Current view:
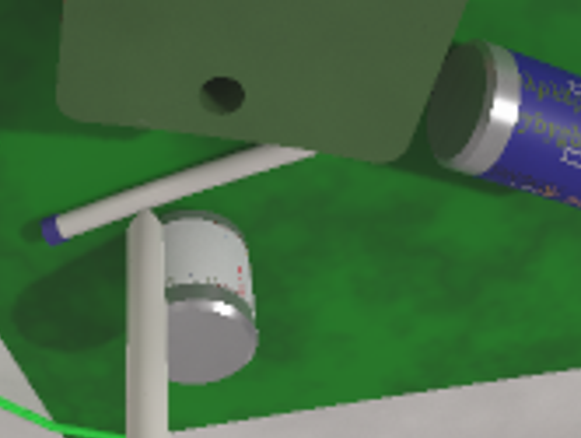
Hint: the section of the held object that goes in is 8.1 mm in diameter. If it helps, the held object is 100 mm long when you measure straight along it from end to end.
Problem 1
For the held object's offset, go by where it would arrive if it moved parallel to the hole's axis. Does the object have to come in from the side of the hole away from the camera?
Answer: Yes
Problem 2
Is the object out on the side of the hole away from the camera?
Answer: Yes
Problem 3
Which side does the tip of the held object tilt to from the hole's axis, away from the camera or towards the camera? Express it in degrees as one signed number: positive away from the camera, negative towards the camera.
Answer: 1.9
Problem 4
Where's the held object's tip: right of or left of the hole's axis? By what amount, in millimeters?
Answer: 19 mm left
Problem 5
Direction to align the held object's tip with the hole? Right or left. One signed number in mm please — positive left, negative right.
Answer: -19
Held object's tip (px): (145, 211)
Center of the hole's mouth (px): (221, 96)
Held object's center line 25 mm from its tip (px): (146, 279)
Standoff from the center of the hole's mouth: 3 mm
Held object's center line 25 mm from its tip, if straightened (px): (145, 282)
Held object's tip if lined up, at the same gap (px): (222, 103)
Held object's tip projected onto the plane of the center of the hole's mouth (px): (145, 203)
